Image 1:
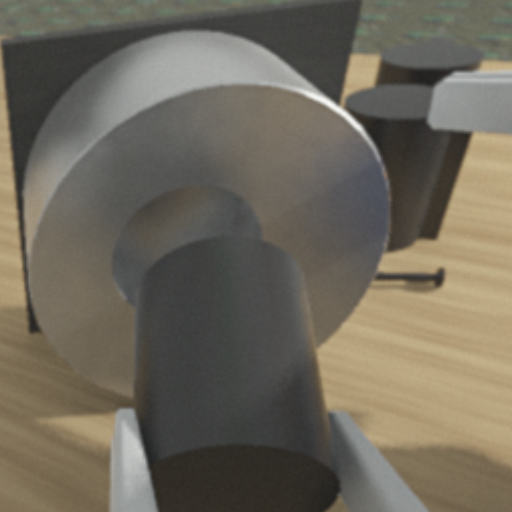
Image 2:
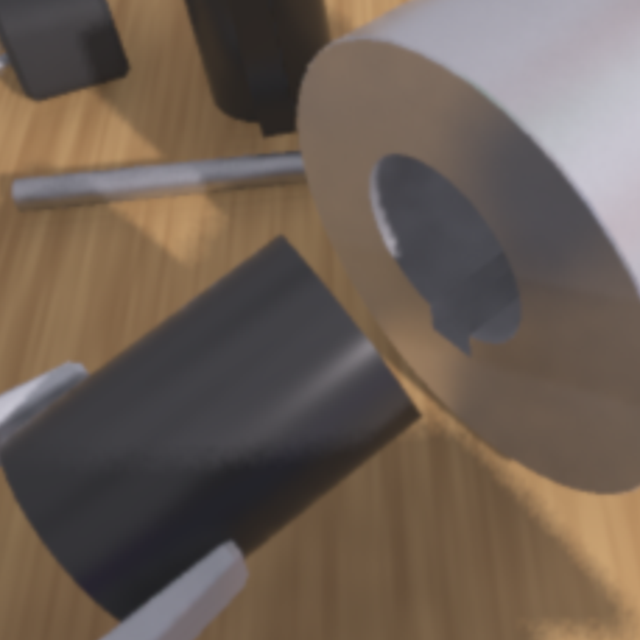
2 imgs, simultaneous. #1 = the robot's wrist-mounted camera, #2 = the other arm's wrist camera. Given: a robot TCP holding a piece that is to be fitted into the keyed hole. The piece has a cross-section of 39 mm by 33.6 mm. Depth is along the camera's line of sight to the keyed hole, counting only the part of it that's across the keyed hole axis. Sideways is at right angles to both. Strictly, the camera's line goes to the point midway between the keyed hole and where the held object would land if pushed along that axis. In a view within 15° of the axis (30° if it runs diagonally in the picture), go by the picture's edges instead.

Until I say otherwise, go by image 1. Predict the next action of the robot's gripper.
Swing the piece's tail end 14 deg right and 10 deg closer to the camera, pivoting on its leading end. Roll it 7 deg counterclockwise, as seen from its tail end. Shift the piece 2.4 mm left. Then slide it straight in.

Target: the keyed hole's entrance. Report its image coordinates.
(186,257)

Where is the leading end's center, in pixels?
(217,297)

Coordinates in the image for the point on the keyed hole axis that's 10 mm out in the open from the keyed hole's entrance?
(195,278)

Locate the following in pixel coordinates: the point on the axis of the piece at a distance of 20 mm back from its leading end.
(222,373)

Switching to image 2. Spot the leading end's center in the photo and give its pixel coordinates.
(351,325)

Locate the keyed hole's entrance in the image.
(441,251)

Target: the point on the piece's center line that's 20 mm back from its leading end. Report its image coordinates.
(238,412)

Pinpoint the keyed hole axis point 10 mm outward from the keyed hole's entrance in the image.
(393,285)

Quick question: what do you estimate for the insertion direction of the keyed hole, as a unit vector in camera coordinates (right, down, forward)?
[0.72, -0.52, 0.46]

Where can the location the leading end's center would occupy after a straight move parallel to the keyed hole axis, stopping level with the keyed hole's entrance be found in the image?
(451,254)

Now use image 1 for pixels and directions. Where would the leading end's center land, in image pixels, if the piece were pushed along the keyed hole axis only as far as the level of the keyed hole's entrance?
(196,252)

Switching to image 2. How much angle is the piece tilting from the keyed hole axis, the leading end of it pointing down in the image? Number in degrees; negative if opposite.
-2

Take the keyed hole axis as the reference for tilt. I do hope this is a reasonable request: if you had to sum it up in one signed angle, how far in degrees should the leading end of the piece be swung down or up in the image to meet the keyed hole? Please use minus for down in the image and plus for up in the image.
-2°
